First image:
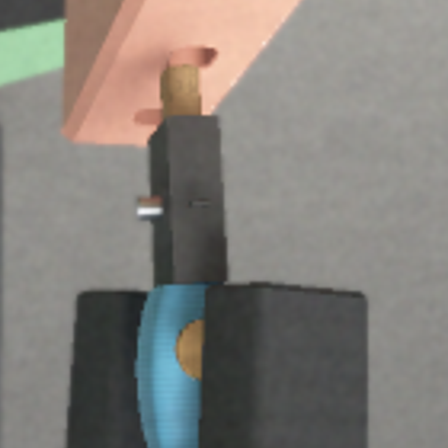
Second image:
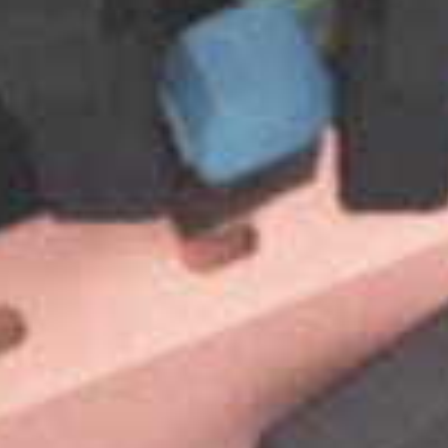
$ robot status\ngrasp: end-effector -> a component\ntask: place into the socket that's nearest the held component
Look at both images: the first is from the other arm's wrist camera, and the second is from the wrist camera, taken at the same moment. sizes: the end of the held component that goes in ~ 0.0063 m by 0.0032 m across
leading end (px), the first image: (179, 71)
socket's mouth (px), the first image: (192, 59)
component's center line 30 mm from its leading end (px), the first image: (196, 424)
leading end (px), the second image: (234, 208)
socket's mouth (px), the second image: (217, 243)
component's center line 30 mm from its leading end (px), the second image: (248, 69)
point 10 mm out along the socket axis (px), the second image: (227, 194)
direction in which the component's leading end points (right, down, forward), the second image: [-0.03, 0.35, 0.93]
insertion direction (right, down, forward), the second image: [-0.08, 0.44, 0.90]
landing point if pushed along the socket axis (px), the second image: (232, 217)
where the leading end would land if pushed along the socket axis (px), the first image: (179, 51)
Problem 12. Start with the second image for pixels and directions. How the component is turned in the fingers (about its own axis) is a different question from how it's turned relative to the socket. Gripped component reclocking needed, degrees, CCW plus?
-25°
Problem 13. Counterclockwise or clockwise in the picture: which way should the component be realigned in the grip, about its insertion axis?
clockwise
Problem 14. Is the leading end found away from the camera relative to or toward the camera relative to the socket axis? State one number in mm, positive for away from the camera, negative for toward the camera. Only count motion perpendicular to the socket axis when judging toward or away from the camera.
2.6
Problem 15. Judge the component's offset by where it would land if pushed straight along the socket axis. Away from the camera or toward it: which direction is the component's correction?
Toward the camera.
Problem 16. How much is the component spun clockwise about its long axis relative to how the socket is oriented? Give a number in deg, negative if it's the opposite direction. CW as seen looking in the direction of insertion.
-2
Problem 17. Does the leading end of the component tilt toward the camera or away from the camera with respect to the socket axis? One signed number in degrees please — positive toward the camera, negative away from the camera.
-6
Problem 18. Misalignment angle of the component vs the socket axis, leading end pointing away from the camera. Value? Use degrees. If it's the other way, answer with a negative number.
6
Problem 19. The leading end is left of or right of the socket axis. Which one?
right
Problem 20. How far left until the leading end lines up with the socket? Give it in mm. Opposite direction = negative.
0.8
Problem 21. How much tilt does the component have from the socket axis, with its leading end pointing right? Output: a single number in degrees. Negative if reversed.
2
